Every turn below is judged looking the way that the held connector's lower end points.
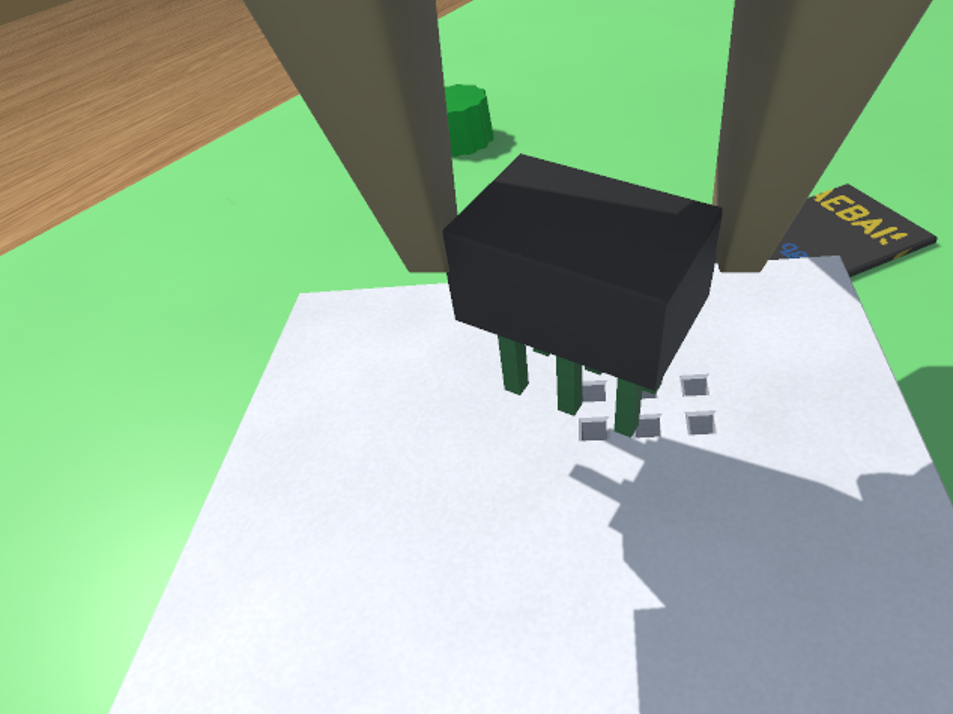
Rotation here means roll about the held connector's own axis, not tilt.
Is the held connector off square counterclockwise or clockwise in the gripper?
clockwise

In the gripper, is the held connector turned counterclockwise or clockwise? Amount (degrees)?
26 deg clockwise

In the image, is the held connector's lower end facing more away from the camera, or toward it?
away
